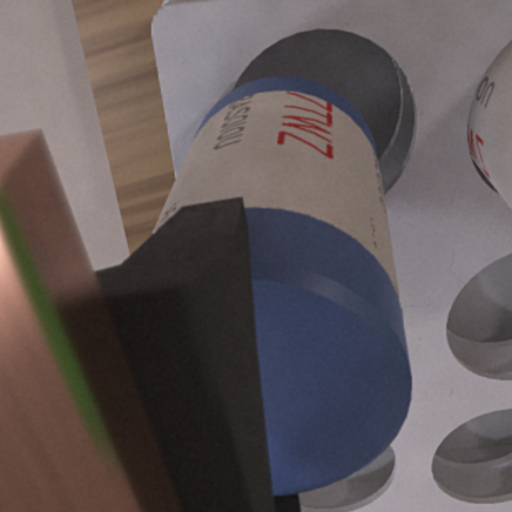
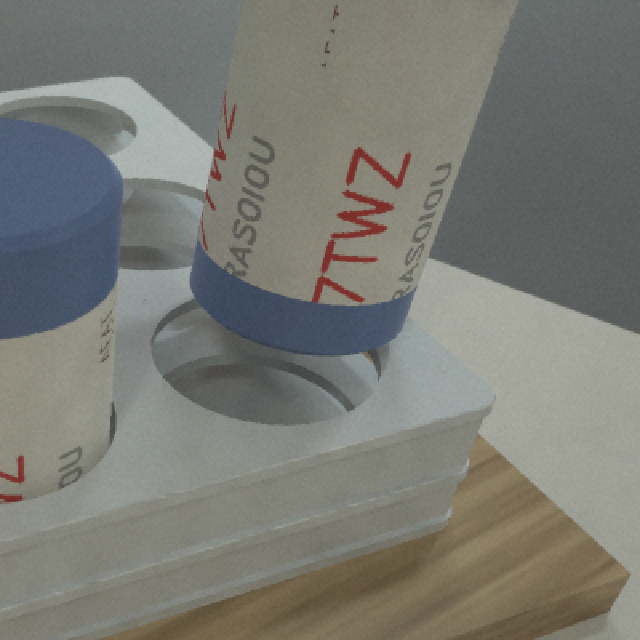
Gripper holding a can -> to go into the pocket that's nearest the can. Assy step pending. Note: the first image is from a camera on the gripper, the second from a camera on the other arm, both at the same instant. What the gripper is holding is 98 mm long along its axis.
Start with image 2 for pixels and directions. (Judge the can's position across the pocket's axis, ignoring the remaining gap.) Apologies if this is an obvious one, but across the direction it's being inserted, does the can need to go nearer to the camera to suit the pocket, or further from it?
nearer

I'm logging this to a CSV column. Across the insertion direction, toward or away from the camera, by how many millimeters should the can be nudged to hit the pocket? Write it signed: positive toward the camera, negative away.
12

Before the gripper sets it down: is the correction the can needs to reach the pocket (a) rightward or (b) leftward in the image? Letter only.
b

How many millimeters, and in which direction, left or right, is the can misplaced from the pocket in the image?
5 mm, right

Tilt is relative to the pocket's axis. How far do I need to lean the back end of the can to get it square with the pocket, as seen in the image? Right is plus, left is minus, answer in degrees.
-4°

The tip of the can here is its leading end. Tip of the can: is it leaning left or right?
Left.

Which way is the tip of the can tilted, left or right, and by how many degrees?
Left, 4 degrees

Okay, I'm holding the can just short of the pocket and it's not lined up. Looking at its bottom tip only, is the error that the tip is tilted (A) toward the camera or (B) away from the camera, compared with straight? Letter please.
A

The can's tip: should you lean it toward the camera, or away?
away
